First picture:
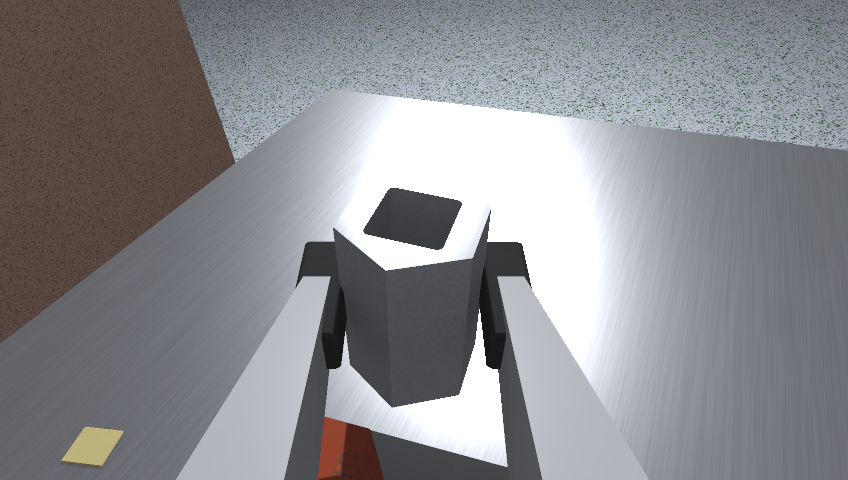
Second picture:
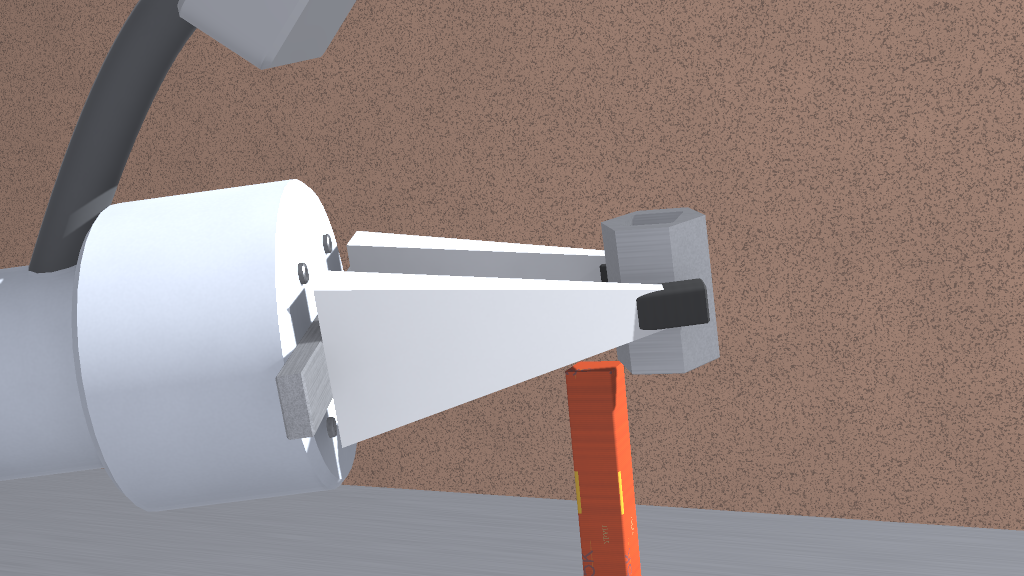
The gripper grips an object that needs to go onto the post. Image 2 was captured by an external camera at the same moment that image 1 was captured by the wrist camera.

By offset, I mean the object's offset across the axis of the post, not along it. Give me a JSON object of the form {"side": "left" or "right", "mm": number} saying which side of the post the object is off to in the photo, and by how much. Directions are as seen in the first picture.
{"side": "right", "mm": 20.4}

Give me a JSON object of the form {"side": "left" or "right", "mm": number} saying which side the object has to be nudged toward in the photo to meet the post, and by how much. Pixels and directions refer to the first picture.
{"side": "left", "mm": 20.4}

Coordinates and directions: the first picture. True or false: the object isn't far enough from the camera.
False

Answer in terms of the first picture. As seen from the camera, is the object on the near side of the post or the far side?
far

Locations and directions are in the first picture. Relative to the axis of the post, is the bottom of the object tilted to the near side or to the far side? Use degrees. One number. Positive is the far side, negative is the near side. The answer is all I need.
+3.9

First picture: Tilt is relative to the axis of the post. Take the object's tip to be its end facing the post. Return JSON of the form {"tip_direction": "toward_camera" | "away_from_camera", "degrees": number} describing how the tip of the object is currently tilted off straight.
{"tip_direction": "away_from_camera", "degrees": 3.9}

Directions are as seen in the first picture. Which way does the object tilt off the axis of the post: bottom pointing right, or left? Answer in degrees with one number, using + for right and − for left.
-5.1

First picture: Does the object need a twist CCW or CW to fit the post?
It needs a 1.5° twist CW.

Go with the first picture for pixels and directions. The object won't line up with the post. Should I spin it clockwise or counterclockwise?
Spin it 1.5° clockwise.
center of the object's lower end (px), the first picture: [413, 354]
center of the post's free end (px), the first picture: [327, 450]
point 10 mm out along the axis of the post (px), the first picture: [316, 419]
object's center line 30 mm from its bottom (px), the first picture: [414, 245]
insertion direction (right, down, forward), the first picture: [0.09, 0.77, 0.63]
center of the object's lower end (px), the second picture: [668, 359]
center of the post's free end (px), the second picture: [594, 366]
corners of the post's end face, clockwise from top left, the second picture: [564, 372], [579, 361], [624, 360], [610, 371]
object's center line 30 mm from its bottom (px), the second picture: [654, 243]
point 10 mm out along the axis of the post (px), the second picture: [591, 329]
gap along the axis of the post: 3.5 mm
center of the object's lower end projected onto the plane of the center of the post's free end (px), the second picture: [669, 373]
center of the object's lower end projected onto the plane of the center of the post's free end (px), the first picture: [415, 365]

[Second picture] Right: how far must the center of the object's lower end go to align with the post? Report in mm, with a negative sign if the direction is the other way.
-19.0

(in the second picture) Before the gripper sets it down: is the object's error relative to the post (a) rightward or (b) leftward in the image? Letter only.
a
